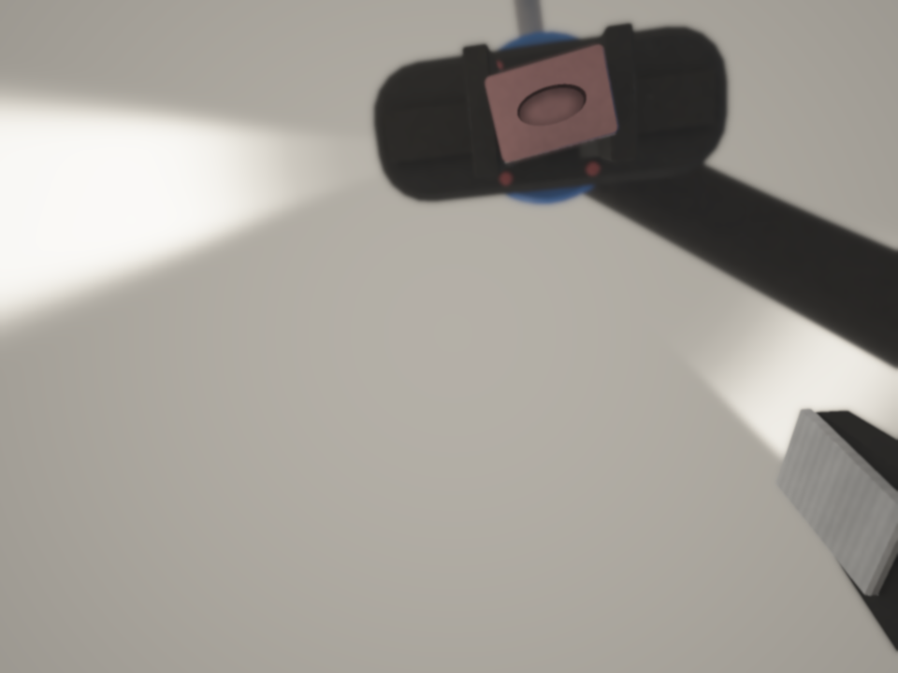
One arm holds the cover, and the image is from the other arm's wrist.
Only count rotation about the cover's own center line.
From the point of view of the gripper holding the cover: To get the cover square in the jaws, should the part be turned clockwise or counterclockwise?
counterclockwise
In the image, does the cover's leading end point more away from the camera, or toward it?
toward
